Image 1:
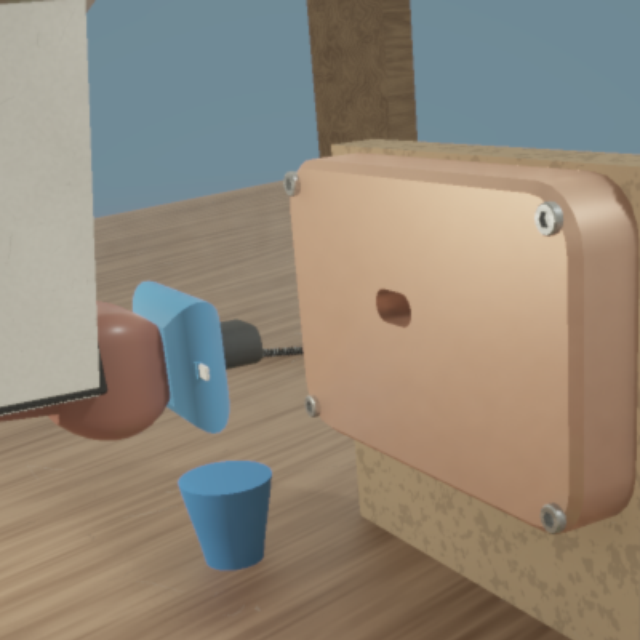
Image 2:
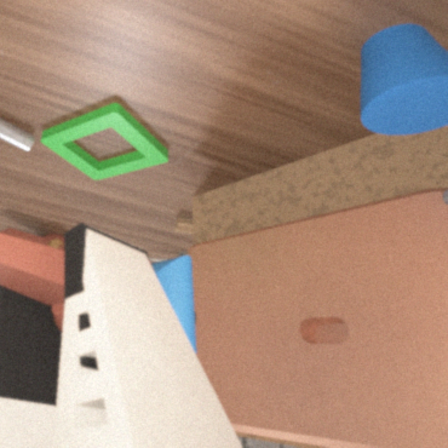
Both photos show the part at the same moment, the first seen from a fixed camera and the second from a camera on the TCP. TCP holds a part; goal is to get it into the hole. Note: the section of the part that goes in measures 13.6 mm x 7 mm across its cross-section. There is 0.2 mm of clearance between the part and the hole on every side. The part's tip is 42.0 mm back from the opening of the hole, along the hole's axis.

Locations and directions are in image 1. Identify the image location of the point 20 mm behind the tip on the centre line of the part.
[142, 360]
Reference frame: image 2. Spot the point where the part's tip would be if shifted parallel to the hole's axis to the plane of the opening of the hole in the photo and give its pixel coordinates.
[267, 347]
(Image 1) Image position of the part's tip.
[248, 340]
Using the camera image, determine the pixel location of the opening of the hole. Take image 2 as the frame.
[323, 330]
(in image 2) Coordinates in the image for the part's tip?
[176, 318]
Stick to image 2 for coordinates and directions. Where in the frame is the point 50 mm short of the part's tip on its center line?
[29, 268]
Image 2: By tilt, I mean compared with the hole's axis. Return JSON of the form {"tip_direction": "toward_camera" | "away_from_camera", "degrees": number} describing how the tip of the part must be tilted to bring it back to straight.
{"tip_direction": "toward_camera", "degrees": 4}
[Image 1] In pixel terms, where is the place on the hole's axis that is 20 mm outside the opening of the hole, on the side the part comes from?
[310, 325]
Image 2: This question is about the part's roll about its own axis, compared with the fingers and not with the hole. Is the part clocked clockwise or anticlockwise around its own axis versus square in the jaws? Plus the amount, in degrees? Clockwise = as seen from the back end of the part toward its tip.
Clockwise, 11 degrees
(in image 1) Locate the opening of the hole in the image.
[393, 307]
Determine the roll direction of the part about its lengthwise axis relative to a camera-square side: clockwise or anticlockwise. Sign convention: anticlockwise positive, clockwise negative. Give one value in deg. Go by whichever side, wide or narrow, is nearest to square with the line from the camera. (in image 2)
19
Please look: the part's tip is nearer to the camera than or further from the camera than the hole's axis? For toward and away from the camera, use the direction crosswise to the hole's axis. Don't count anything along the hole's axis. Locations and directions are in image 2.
Further
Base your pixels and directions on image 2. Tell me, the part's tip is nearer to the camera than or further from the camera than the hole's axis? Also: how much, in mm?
Further, 16 mm
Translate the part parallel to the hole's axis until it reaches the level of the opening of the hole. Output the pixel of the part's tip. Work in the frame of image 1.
[441, 298]
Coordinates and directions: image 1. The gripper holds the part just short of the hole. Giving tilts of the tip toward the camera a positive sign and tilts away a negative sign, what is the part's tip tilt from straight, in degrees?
+3°
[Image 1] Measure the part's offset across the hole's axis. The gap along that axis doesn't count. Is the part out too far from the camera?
No
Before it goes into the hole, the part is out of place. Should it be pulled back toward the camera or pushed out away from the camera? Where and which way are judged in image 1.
Pushed out
